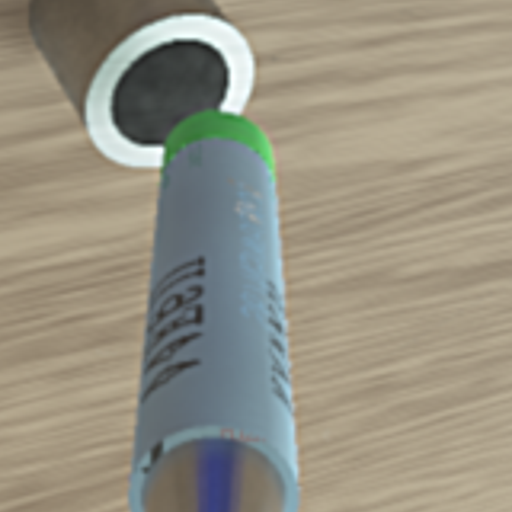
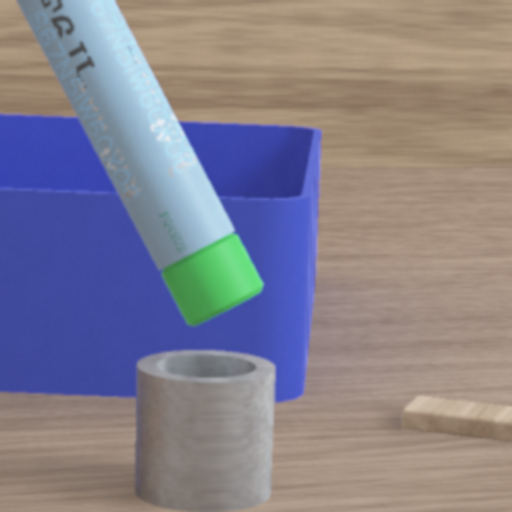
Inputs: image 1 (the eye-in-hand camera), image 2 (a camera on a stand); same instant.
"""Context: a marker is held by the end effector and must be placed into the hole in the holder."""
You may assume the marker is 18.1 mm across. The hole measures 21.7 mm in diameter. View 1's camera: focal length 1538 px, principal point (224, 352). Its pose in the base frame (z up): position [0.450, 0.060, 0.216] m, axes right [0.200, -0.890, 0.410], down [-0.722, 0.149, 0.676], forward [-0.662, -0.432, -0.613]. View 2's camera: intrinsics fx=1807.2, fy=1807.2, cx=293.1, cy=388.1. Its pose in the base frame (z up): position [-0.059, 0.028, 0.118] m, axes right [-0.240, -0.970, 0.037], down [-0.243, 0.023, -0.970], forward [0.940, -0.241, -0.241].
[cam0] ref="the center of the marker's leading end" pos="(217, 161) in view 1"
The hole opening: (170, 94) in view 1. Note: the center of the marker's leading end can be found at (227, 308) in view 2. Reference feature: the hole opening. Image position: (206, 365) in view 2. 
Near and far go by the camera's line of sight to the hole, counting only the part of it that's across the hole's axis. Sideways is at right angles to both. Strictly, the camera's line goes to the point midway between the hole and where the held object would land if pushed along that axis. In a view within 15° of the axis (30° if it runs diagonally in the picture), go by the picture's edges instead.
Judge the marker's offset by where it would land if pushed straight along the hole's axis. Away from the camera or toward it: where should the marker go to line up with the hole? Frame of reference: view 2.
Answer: Away from it

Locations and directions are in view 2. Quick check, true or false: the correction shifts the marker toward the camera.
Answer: False

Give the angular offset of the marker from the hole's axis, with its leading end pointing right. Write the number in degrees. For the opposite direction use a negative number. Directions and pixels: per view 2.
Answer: 29

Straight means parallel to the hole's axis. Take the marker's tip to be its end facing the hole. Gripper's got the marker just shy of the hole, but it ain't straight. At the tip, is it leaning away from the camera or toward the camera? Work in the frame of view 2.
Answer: Toward
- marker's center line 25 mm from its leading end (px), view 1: (216, 222)
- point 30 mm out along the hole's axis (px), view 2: (209, 227)
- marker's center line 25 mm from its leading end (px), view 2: (172, 203)
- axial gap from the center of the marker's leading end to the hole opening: 13.3 mm
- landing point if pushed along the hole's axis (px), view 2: (225, 369)
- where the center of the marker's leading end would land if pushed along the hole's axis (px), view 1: (184, 113)

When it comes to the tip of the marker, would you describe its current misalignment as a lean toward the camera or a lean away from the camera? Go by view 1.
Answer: Away

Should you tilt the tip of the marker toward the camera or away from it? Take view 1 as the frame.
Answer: toward
